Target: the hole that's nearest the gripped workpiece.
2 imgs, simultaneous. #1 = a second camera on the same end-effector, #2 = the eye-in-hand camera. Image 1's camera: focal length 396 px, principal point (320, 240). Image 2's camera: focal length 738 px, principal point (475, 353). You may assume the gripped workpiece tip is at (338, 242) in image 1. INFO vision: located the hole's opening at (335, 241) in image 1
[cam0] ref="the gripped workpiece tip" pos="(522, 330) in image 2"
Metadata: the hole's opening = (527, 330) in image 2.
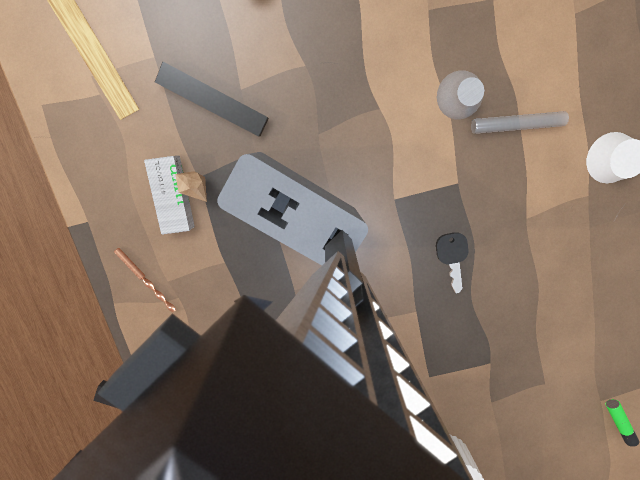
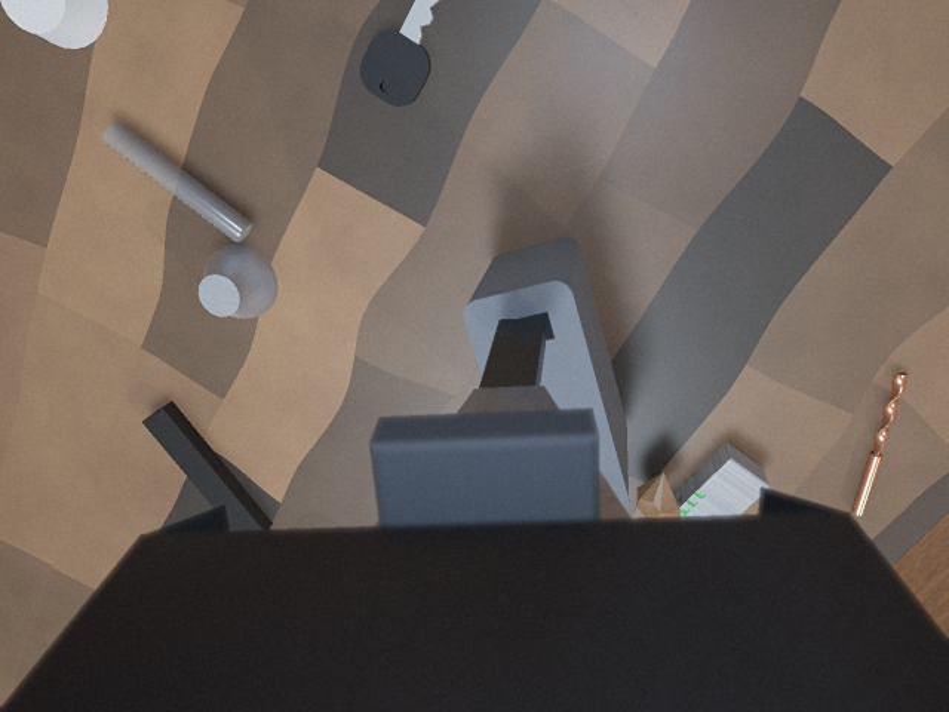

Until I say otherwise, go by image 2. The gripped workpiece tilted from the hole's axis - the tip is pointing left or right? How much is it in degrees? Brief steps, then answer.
Tip at (522, 330)
30 mm back along its center line: (514, 371)
If it were straight, that would be at (510, 368)
The difference has a component of 4.4 px right
At about 3.66 px/mm, that's 4.4 / 3.66 = 1.2 mm
Its tail end leans asin(1.2 / 30) = 2° that way, so its tip points left
=> left, 2°

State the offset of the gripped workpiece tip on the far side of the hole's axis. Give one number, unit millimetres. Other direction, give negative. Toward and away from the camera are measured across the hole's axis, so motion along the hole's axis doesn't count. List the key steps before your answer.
Image 2: tip at (522, 330), hole at (527, 330)
Image 1: tip at (338, 242), hole at (335, 241)
Let g be the gap along the axis, d the offset away from image 2's camera, and s the offset to the right in image 2
s ≈ -1.4 mm
In image 2 it looks 0.3 mm out along the axis: 0.37 g + 0.93 d + 0.01 s = 0.3
In image 1 it looks 0.7 mm out along the axis: 0.25 g - 0.95 d + 0.2 s = 0.7
Solving: g = 2.1 mm, d = -0.5 mm
=> -0.5

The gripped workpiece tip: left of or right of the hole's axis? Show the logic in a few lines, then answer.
Tip at (522, 330), hole at (527, 330)
Gap along the axis ≈ 2.1 mm
Pushed straight in, it lands at (523, 328)
Its miss has a component of 4.6 px left
Scale that way ≈ 3.19 px/mm
Offset = 4.6 / 3.19 = 1.4 mm
=> left

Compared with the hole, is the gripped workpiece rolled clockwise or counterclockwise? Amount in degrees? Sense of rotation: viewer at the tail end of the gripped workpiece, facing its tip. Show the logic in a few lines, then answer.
Across its tip, its midline runs from (500, 330) to (545, 330)
Matched to the hole, that would run from (501, 335) to (544, 325)
So it's rolled about 13° clockwise
=> clockwise, 13°

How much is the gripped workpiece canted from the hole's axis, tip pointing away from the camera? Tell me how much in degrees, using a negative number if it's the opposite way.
-1

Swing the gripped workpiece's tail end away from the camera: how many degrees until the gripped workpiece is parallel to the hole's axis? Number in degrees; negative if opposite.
-1

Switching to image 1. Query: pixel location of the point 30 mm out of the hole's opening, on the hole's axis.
(339, 255)

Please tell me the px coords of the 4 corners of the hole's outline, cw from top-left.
(335, 227), (348, 234), (335, 256), (322, 248)

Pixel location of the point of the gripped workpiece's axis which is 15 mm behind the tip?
(339, 249)

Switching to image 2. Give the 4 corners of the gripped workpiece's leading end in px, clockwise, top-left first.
(499, 318), (545, 318), (546, 341), (500, 342)

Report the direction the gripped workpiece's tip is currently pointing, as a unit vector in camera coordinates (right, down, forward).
[0.14, -0.40, 0.90]

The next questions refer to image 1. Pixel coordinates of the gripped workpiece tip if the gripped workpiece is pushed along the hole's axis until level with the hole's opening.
(338, 241)
